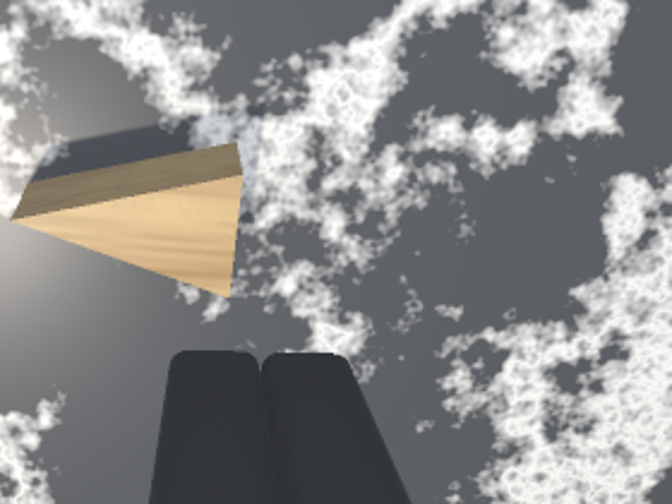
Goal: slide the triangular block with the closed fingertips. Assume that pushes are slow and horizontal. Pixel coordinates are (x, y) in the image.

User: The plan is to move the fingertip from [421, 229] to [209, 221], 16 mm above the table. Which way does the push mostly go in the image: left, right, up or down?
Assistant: left

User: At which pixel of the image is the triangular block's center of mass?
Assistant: [162, 211]

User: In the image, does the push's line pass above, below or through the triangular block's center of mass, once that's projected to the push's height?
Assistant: Through it

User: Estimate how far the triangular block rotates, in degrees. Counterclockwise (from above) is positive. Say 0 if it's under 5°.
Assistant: 0
